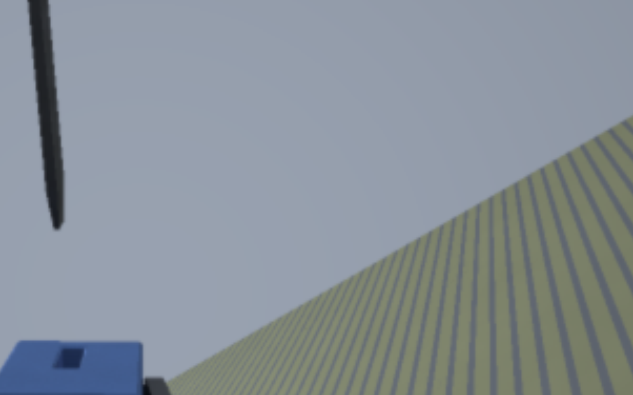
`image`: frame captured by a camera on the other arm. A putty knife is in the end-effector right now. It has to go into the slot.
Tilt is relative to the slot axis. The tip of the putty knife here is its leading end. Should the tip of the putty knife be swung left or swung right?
It should be swung left.

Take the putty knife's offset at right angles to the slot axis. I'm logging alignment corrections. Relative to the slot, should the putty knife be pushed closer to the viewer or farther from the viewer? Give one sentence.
It should be pushed closer to the viewer.

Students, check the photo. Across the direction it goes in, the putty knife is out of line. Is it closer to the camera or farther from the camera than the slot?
Farther

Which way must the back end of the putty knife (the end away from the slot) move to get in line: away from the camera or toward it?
Away from the camera

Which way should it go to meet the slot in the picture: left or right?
Right

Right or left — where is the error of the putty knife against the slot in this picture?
Left

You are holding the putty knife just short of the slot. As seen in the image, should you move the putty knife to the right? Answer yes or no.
Yes
